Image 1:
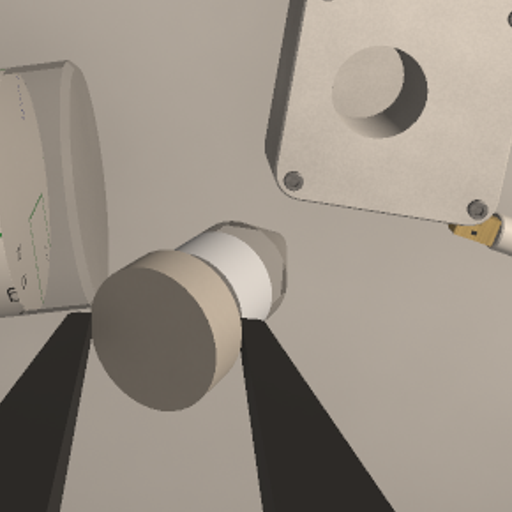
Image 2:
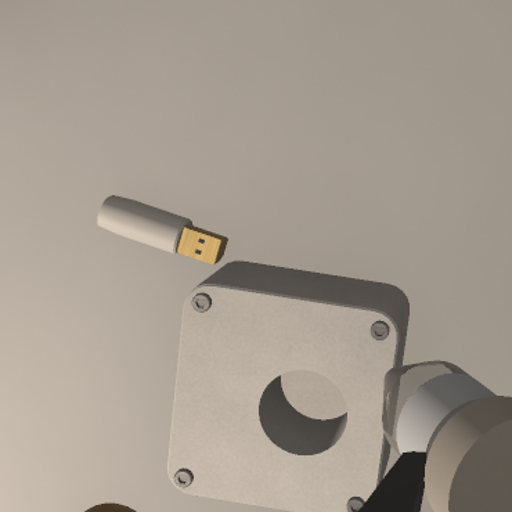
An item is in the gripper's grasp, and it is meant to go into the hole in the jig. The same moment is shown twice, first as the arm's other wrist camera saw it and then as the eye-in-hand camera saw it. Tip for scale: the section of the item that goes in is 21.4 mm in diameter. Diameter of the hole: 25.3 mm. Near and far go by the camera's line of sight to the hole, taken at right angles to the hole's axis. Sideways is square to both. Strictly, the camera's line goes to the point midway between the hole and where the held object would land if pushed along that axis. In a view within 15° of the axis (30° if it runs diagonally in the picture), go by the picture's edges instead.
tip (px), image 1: (275, 243)
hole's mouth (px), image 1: (379, 92)
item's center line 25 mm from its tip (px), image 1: (226, 280)
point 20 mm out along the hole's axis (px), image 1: (398, 109)
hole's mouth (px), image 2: (303, 413)
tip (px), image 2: (395, 378)
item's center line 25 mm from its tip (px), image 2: (441, 420)
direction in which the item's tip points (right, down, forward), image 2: [-0.45, -0.14, 0.88]
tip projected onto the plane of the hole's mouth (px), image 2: (414, 323)
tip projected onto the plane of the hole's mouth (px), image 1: (258, 187)
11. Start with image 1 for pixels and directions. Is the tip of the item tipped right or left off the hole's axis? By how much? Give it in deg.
29.5° right
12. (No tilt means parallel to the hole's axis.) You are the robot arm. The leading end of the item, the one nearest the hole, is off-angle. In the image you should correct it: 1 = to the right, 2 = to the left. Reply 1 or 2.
2
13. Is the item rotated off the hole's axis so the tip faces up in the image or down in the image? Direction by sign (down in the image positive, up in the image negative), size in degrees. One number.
0.8
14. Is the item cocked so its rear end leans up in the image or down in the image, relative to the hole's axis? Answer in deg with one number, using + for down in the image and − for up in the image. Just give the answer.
-0.8
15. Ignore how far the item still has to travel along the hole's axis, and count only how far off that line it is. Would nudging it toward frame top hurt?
No
